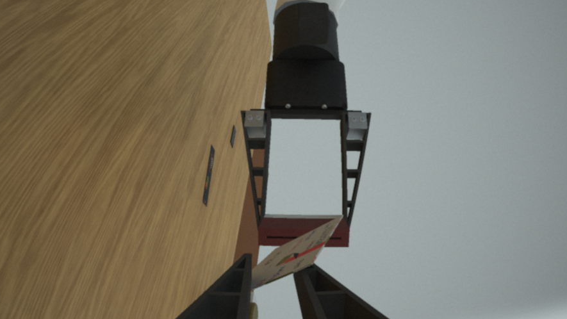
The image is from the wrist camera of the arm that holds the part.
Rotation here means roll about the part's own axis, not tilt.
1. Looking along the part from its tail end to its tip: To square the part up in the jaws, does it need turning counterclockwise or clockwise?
clockwise
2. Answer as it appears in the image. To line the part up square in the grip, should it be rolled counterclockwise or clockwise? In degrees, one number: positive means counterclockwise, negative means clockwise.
-31.9
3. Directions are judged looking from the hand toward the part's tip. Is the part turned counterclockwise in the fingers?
yes
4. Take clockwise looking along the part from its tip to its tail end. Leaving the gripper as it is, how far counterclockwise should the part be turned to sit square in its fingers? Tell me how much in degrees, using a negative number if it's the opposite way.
31.9
